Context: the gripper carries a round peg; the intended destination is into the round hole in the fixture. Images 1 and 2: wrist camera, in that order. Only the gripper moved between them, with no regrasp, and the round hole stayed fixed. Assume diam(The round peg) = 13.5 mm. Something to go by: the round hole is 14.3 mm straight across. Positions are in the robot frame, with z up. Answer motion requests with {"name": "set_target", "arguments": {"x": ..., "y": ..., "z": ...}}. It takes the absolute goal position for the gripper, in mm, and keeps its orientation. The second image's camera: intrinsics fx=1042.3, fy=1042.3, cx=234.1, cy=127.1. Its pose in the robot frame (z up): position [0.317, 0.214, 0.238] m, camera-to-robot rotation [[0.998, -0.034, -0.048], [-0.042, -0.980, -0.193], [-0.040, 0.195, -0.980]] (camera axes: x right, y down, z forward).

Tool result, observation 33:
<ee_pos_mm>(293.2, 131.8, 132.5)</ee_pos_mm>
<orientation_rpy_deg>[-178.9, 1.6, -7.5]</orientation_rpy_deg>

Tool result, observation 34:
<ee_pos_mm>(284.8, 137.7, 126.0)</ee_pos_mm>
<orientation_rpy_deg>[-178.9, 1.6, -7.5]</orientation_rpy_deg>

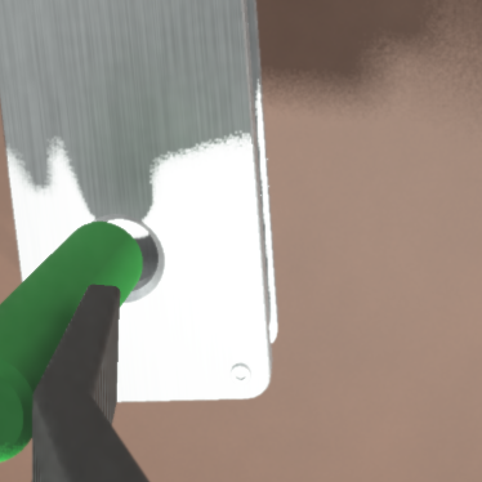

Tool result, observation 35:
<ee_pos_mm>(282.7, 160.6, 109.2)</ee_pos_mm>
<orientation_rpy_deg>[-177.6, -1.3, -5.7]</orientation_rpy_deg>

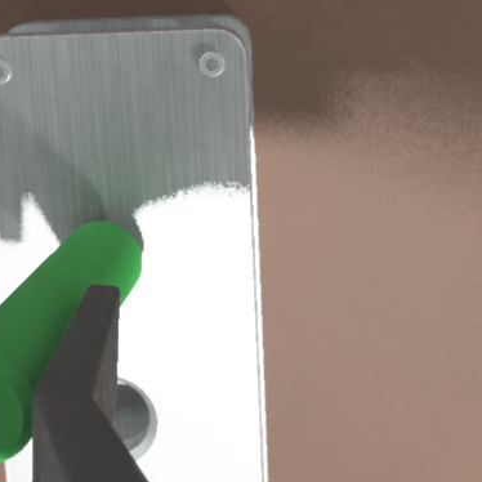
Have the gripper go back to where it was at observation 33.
{"name": "set_target", "arguments": {"x": 293.2, "y": 131.8, "z": 132.5}}
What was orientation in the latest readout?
[-177.6, -1.3, -5.7]
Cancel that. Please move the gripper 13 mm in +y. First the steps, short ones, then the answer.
Now at (282.7, 160.6, 109.2)
Move by (0.0, 13.0, 0.0)
x: 282.7 + 0.0 = 282.7
y: 160.6 + 13.0 = 173.6
z: 109.2 + 0.0 = 109.2
So: {"name": "set_target", "arguments": {"x": 282.7, "y": 173.6, "z": 109.2}}
